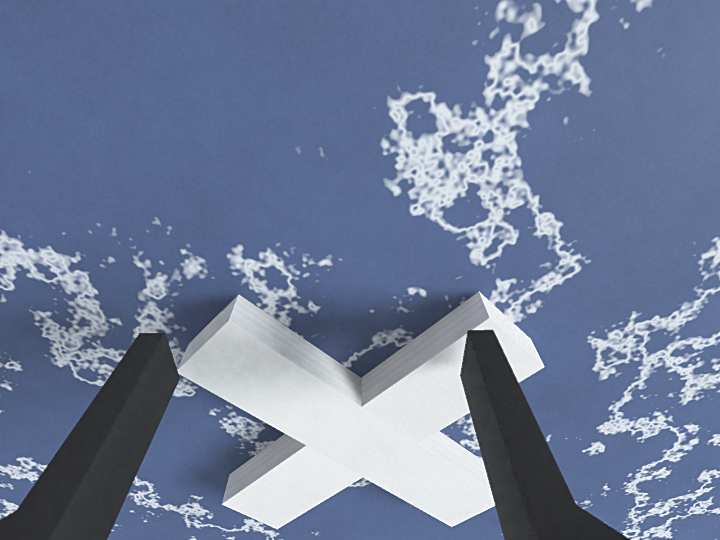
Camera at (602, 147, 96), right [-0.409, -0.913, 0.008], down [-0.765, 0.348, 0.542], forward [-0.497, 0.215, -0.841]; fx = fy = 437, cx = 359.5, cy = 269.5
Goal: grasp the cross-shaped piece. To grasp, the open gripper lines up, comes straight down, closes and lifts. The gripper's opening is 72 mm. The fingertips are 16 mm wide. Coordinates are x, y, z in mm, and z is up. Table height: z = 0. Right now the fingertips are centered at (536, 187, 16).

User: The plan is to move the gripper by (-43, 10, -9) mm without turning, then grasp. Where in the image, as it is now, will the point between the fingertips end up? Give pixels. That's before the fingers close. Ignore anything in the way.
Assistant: (353, 434)

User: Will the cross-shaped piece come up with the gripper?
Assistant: Yes

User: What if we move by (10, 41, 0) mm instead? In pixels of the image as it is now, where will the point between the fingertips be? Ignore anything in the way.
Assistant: (157, 378)

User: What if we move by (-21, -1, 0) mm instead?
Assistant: (358, 405)

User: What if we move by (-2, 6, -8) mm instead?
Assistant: (304, 347)

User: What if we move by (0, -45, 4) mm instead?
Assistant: (500, 304)
